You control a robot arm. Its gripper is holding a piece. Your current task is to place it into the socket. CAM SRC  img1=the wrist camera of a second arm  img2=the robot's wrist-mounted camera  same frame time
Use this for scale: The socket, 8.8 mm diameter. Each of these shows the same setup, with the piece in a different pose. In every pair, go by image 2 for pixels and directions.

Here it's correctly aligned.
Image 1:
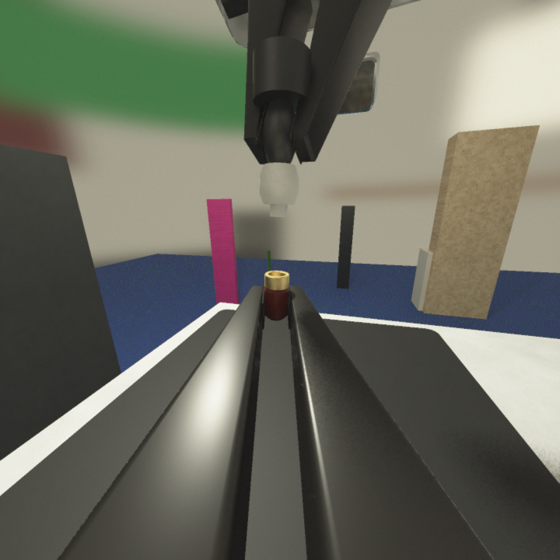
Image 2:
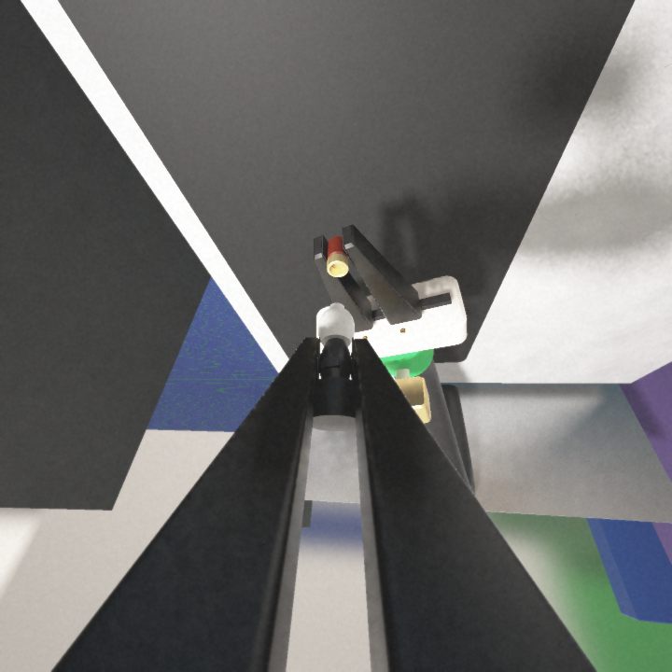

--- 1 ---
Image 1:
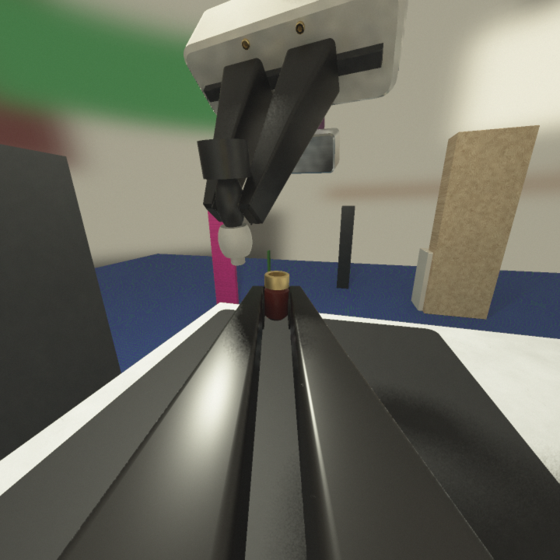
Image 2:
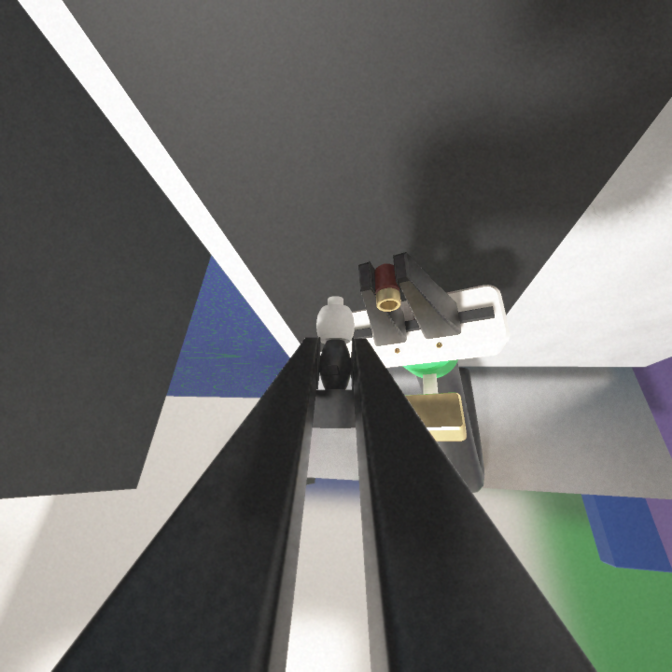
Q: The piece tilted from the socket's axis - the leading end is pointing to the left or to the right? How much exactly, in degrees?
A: right, 0.5°
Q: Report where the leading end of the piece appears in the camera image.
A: (335, 299)
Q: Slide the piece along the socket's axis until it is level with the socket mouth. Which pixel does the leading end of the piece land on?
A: (335, 297)
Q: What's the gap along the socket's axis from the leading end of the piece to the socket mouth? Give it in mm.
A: 1.0 mm

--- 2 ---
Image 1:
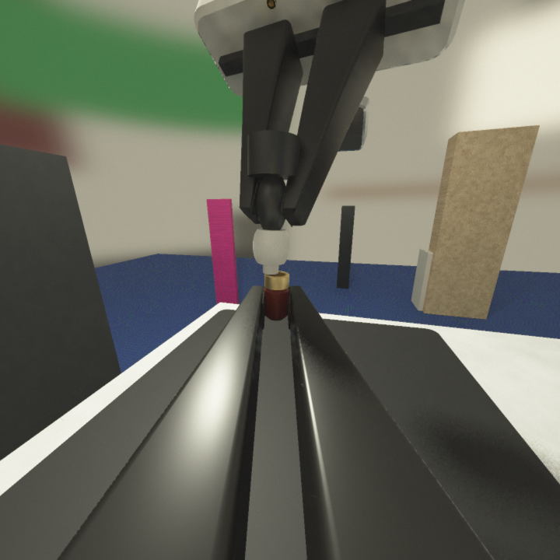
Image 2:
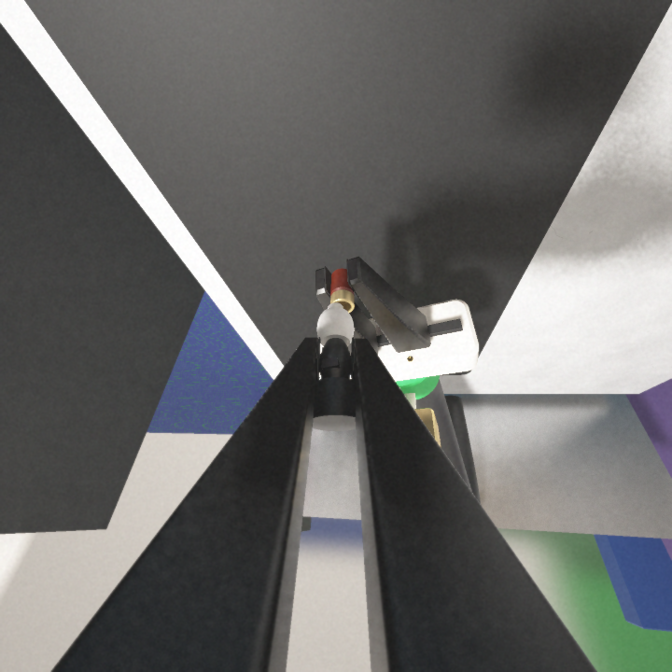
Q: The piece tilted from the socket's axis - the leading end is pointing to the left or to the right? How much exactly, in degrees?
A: left, 0.7°
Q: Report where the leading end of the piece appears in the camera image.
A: (335, 307)
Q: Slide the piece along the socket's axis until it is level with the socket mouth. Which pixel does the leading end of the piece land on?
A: (335, 307)
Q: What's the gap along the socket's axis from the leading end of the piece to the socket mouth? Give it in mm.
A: 0.2 mm

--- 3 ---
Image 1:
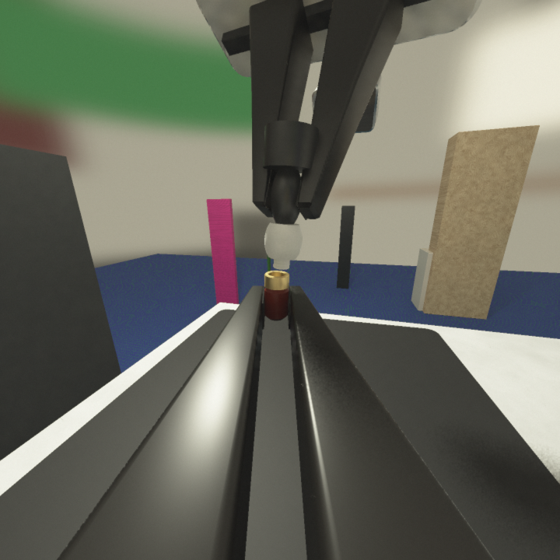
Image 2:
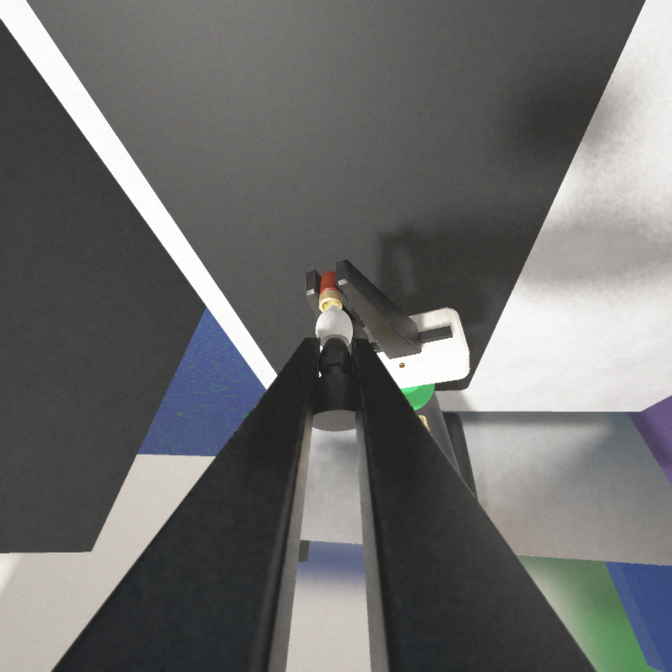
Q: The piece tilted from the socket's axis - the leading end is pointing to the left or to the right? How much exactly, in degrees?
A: left, 2.8°
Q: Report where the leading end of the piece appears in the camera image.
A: (333, 310)
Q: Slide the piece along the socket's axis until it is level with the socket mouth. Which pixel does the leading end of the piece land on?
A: (333, 305)
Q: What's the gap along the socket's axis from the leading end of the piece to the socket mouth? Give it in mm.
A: 3.2 mm

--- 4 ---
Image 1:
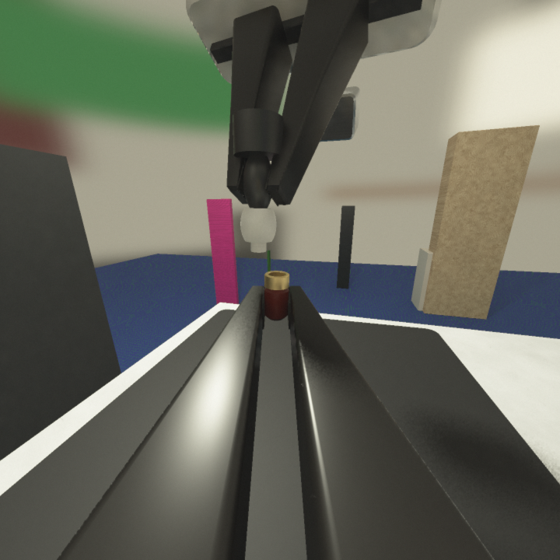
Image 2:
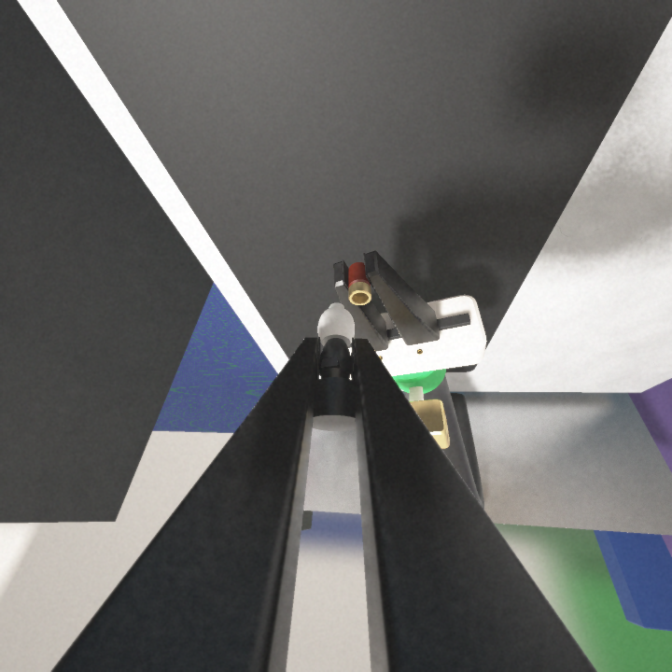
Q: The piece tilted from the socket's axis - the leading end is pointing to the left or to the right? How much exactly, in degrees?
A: 0.0°
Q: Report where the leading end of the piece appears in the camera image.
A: (336, 307)
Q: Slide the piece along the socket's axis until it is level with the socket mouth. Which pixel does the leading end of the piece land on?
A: (337, 293)
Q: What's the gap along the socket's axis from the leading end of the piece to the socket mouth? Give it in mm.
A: 9.7 mm
